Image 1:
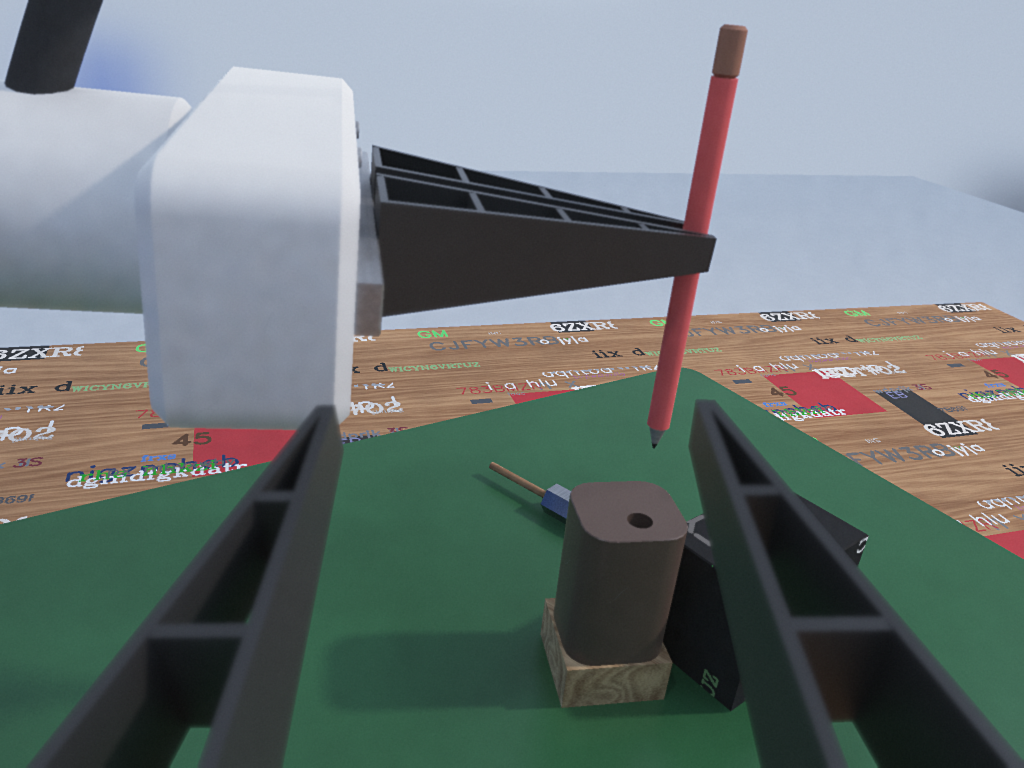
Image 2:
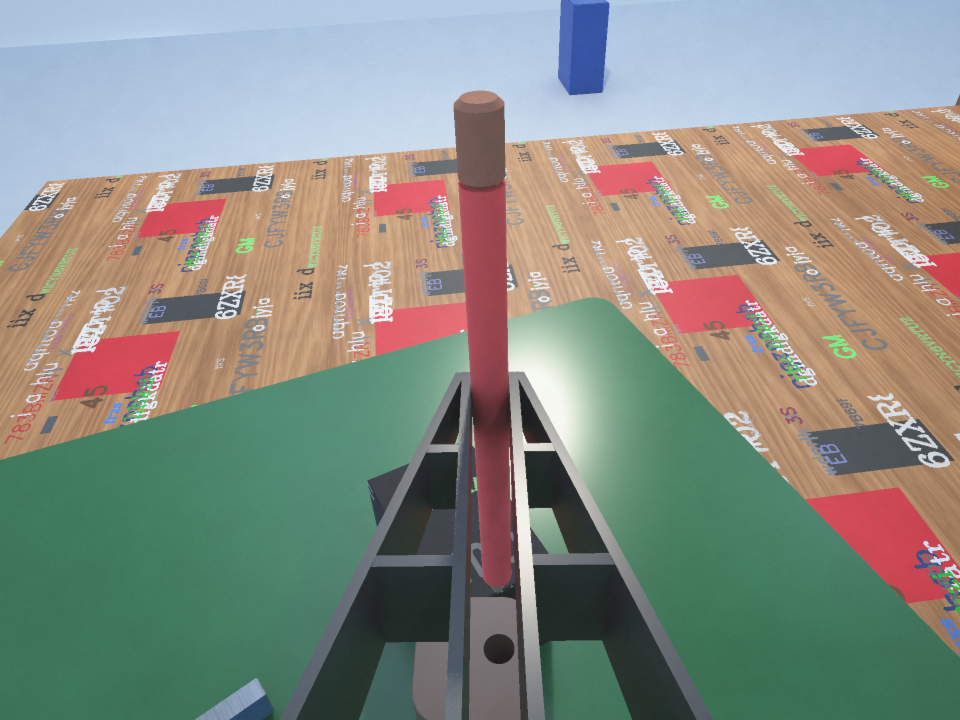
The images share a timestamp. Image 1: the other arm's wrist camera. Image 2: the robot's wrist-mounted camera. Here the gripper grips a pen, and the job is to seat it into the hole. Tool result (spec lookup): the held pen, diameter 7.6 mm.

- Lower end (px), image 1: (653, 448)
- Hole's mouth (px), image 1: (639, 520)
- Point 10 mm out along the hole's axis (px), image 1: (644, 497)
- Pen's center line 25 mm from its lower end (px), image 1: (666, 383)
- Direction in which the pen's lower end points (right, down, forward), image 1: [-0.08, 0.89, 0.45]
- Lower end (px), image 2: (497, 593)
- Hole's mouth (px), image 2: (499, 648)
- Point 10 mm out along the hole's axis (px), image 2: (498, 632)
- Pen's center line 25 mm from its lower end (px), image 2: (495, 539)
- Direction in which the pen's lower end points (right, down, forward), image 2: [0.04, 0.77, 0.64]
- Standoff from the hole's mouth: 31 mm
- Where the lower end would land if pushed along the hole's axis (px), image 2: (499, 648)
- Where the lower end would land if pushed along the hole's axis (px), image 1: (639, 520)
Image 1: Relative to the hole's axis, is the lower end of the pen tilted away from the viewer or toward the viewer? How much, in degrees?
Toward, 0.2°
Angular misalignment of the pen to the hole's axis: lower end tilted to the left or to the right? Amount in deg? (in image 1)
Left, 0.1°
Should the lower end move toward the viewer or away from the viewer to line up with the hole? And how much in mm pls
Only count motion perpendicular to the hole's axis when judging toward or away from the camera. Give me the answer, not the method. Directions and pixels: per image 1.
0 mm
